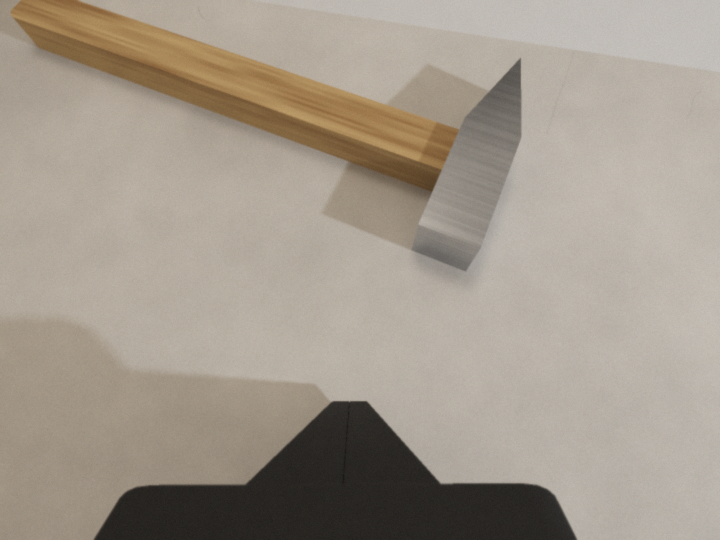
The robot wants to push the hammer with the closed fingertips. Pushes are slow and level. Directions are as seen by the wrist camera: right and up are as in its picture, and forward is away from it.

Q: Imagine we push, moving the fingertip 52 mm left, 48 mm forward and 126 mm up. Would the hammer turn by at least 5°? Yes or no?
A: Yes

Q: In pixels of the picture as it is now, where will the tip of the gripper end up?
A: (224, 59)

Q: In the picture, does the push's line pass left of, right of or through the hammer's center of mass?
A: Left of it

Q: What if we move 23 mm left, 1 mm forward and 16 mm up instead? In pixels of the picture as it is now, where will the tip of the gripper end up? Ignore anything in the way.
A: (273, 349)
